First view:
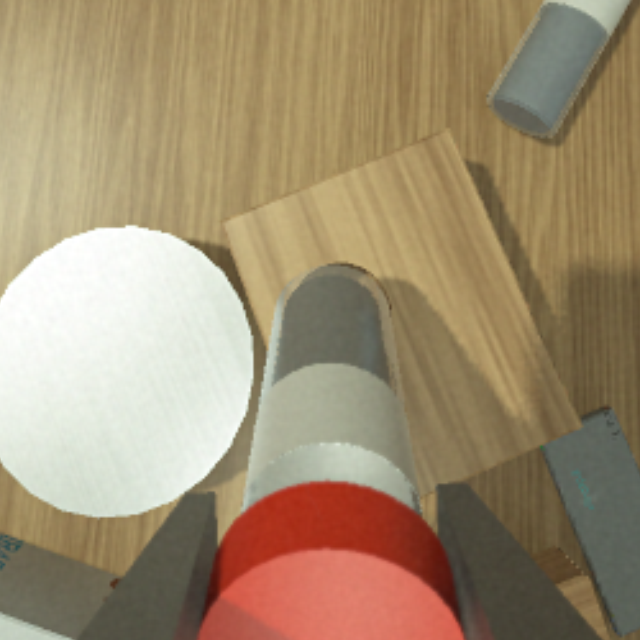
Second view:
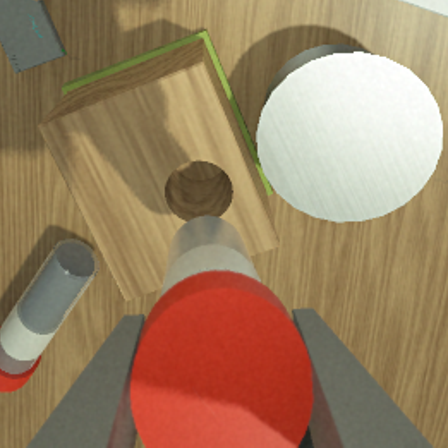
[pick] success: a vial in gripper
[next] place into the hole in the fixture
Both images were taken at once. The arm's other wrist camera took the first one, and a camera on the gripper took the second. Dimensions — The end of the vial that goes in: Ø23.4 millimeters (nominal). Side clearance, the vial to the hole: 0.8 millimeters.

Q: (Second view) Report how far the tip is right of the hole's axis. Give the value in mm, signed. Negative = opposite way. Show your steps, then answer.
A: Tip at [207, 255], hole at [198, 192]
Gap along the axis ≈ 31.7 mm
Pushed straight in, it lands at [206, 200]
Its miss has a component of 7.8 px right
Scale that way ≈ 2.74 px/mm
Offset = 7.8 / 2.74 = 2.8 mm
Answer: 2.8

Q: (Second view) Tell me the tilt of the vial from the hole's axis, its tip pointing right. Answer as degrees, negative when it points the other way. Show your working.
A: Tip at [207, 255]
50 mm back along its center line: [215, 323]
If it were straight, that would be at [209, 414]
The difference has a component of 5.8 px right
At about 4.97 px/mm, that's 5.8 / 4.97 = 1.2 mm
Its back end leans asin(1.2 / 50) = 1° that way, so its tip points left
Answer: -1

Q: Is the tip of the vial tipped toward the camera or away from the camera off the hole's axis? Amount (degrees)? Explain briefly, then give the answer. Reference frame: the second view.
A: If it were straight, the vial would be seen about 36° from end-on
It's seen about 14° from end-on
Its back end leans 36 - 14 = 22° toward the camera, so its tip points away from the camera
Answer: away, 22°

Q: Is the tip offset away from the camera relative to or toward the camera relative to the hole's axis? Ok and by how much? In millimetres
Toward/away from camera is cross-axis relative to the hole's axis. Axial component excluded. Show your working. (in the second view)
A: Tip at [207, 255], hole at [198, 192]
Gap along the axis ≈ 31.7 mm
Pushed straight in, it lands at [206, 200]
Its miss has a component of 7.7 px away from the camera
Scale that way ≈ 2.51 px/mm
Offset = 7.7 / 2.51 = 3.1 mm
Answer: away, 3.1 mm
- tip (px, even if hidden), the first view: [332, 317]
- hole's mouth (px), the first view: [341, 315]
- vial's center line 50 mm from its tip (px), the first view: [331, 499]
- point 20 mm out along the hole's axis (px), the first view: [344, 325]
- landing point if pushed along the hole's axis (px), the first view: [329, 301]

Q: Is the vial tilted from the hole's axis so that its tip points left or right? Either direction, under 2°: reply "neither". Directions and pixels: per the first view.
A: neither

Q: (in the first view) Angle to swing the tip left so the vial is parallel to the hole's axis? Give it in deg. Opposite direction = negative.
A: 1
